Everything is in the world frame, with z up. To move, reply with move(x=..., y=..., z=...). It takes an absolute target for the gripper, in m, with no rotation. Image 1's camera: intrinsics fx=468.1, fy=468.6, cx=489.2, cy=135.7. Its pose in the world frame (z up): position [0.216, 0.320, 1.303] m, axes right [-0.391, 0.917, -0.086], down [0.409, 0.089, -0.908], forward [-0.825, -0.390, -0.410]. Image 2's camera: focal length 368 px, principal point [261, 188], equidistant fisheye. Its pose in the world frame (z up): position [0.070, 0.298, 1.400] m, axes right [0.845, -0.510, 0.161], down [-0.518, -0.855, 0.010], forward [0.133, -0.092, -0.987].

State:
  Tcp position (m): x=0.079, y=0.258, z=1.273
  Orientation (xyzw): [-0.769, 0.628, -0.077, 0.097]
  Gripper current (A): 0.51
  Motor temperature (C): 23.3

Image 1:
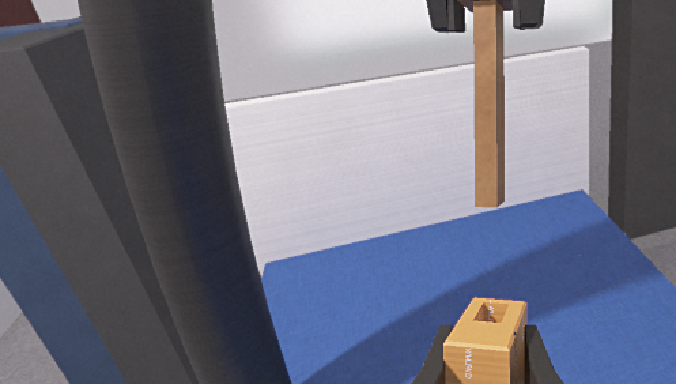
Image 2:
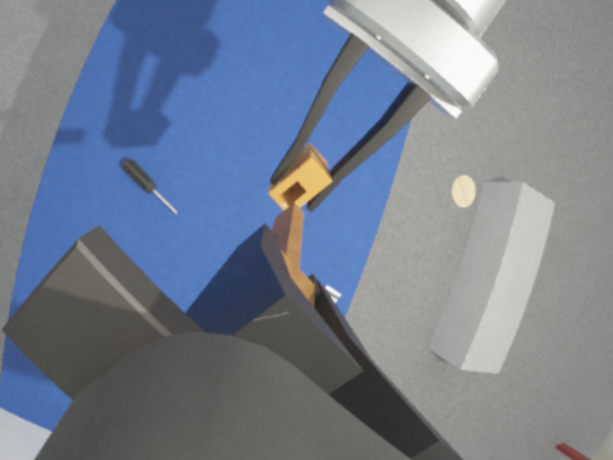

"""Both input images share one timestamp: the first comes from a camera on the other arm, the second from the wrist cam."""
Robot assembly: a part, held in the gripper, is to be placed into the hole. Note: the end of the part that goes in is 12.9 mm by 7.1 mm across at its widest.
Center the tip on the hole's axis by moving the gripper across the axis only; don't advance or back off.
move(x=0.080, y=0.258, z=1.273)
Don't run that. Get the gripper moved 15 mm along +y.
move(x=0.079, y=0.273, z=1.273)
